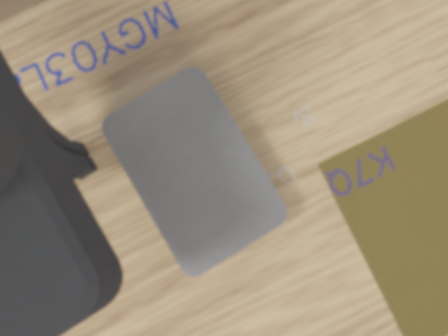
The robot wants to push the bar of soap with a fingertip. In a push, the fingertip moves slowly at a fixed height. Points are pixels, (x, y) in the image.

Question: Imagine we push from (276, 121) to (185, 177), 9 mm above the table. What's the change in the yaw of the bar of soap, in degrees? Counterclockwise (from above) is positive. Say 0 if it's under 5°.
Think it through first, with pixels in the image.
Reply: In the image, it goes mostly left.
The center of mass is at (196, 170).
The push's line passes through the center of mass.
Pushing left, through the center of mass, slides it with almost no turn.
Answer: 0
